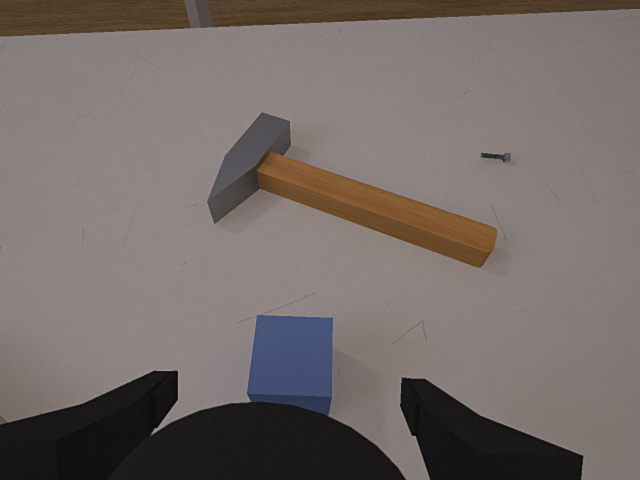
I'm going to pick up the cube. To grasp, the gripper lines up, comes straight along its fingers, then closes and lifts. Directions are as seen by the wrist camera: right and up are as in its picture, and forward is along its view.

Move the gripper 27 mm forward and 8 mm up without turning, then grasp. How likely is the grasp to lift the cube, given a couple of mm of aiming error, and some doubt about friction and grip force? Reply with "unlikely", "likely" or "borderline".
borderline
